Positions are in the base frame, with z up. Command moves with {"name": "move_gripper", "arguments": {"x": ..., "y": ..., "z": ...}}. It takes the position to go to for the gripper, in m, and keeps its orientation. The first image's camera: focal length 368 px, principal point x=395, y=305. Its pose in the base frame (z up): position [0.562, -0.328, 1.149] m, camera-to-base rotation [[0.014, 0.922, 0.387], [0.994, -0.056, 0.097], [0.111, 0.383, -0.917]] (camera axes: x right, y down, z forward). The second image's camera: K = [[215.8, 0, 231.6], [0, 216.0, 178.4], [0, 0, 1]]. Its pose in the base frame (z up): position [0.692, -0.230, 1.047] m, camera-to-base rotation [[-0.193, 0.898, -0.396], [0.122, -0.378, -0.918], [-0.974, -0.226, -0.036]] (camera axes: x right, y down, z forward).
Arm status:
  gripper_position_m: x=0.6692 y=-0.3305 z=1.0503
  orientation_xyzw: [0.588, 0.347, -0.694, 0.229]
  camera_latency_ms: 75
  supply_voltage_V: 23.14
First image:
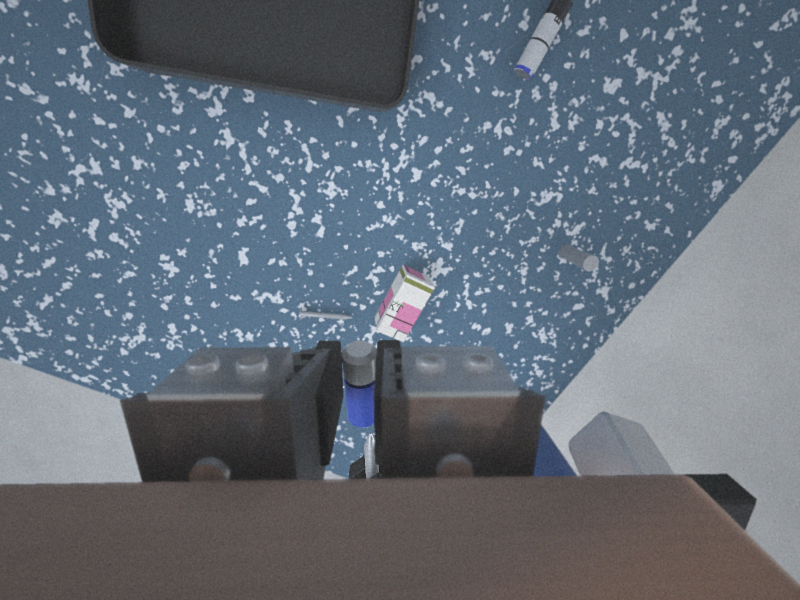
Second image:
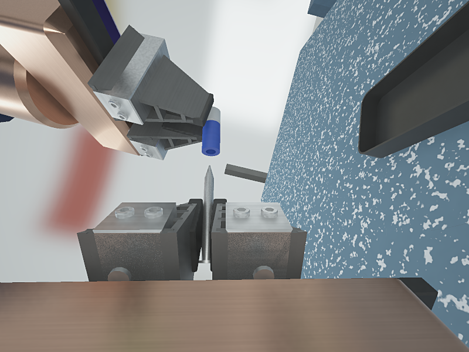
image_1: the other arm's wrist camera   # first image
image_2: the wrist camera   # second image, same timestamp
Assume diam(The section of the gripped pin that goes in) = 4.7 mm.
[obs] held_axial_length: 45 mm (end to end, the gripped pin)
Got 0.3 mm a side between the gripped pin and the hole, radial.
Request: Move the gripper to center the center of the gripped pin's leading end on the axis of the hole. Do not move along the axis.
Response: {"name": "move_gripper", "arguments": {"x": 0.6691, "y": -0.3324, "z": 1.0499}}
